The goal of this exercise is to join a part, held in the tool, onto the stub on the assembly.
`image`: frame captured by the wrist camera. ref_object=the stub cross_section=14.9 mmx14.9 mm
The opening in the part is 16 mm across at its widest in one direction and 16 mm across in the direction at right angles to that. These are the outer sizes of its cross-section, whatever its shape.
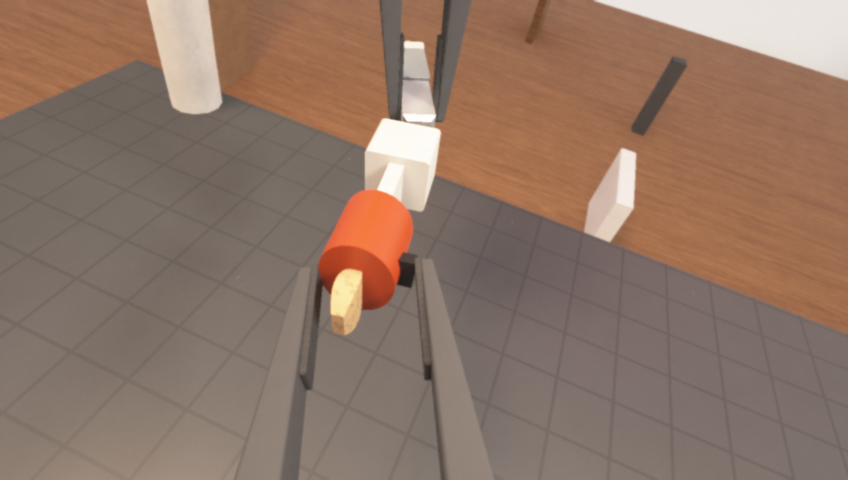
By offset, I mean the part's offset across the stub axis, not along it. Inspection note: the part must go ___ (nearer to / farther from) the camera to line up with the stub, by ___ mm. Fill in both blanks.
Farther from, 3.6 mm
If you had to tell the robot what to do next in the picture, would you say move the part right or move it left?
I'd say move it right.
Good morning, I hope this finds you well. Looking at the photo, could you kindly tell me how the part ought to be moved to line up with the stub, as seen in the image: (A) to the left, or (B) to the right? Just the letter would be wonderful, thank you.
B
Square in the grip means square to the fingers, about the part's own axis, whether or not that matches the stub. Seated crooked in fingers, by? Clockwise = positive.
+6°
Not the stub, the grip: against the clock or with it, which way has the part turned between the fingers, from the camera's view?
with
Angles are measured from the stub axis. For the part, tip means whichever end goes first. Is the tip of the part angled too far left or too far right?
Too far right
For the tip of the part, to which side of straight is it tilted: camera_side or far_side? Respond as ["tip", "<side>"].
["tip", "far_side"]
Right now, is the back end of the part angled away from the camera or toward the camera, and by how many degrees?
Toward the camera, 2 degrees
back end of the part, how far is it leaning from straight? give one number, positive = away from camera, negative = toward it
-2°
